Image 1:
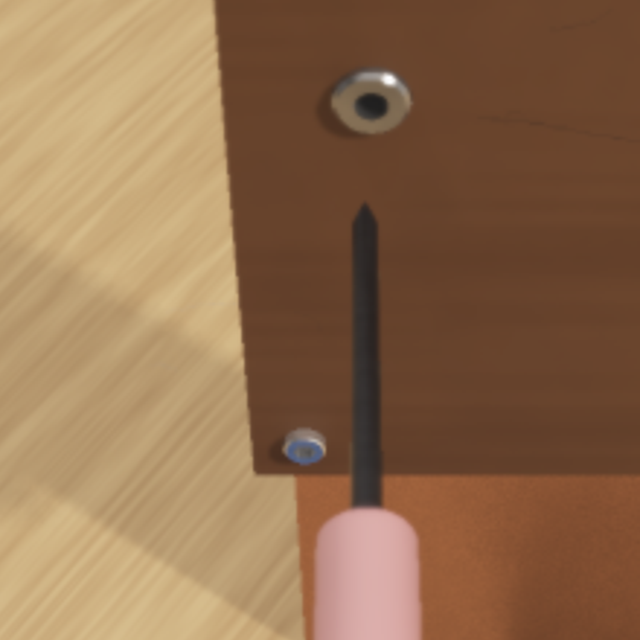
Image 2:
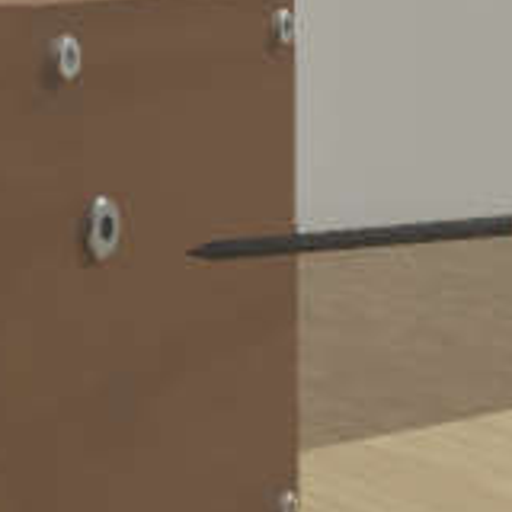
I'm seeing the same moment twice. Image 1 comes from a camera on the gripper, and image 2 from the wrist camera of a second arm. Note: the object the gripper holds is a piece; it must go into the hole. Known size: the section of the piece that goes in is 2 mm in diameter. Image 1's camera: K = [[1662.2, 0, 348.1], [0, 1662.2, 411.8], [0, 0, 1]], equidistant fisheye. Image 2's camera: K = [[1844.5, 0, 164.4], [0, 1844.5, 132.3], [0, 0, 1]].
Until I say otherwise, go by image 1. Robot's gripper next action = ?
Swing the piece's back end 8 degrees away from the camera, pivoting on its tip. Move the piece 2.0 mm toward the camera. Then guide it straight in.
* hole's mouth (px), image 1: (371, 106)
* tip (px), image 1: (365, 203)
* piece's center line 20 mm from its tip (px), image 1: (366, 367)
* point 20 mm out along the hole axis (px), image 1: (370, 279)
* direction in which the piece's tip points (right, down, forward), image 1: [0.00, -0.66, 0.75]
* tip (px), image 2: (186, 253)
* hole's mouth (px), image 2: (106, 228)
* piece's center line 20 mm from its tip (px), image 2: (368, 237)
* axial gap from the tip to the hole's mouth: 9.7 mm
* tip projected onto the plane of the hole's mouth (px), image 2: (104, 247)
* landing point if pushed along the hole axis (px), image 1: (365, 124)
